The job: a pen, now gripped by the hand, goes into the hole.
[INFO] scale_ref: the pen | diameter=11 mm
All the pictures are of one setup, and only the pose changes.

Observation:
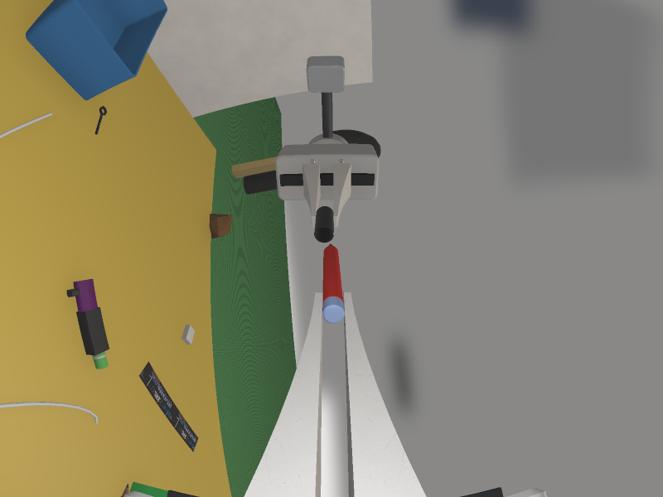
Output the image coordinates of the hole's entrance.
(324, 234)

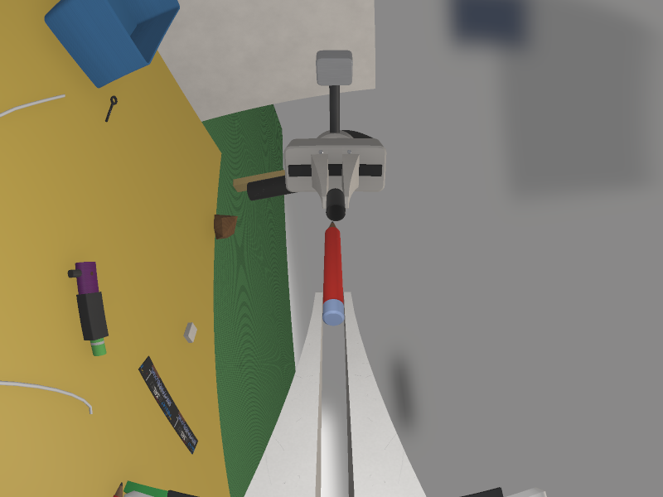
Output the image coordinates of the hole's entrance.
(335, 212)

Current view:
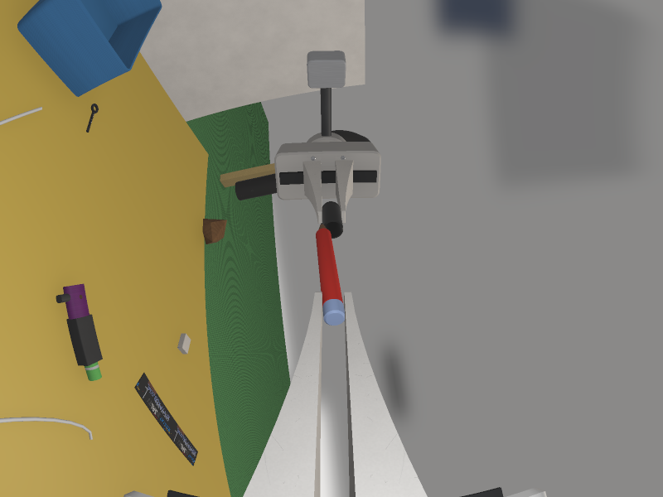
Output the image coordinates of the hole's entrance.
(332, 229)

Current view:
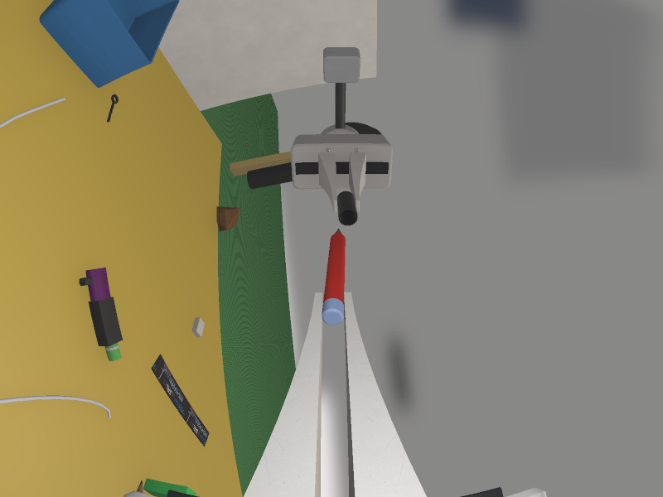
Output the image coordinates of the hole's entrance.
(348, 217)

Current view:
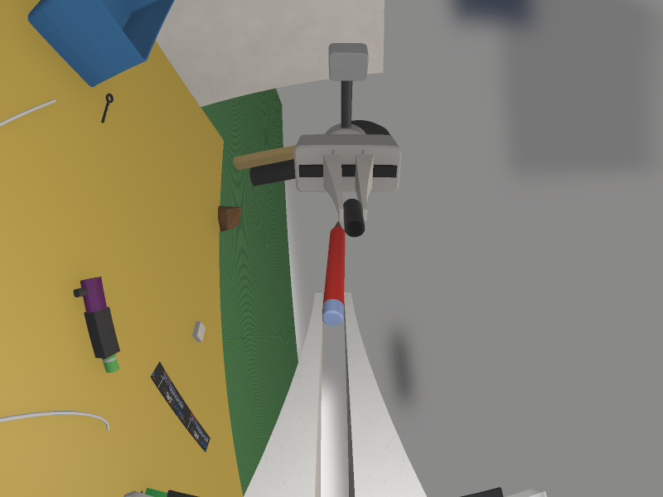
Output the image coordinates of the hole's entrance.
(354, 228)

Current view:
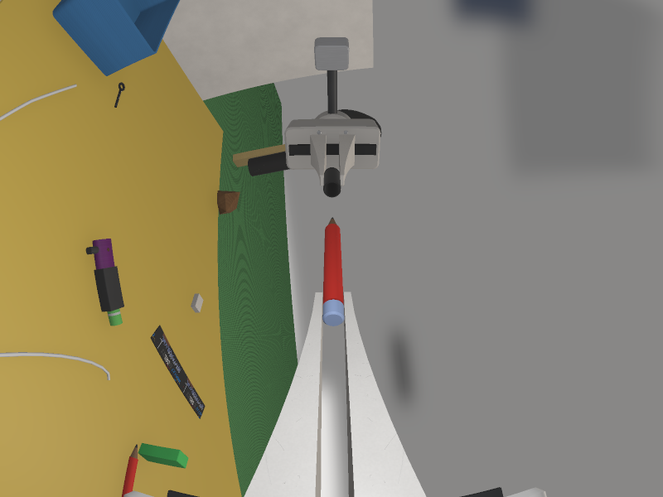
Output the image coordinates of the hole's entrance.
(332, 189)

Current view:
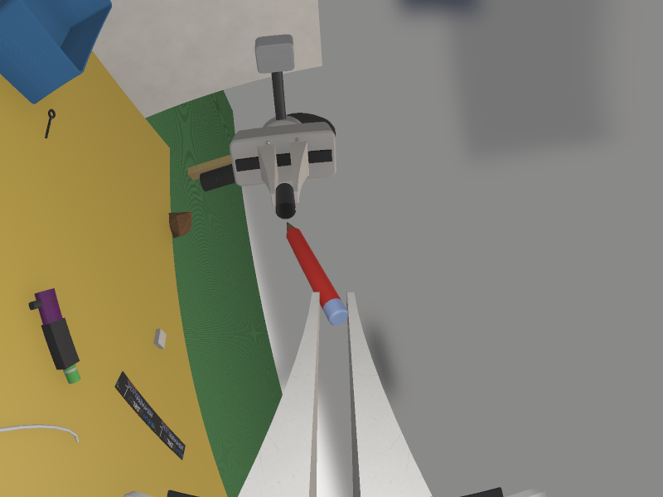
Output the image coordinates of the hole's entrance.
(285, 210)
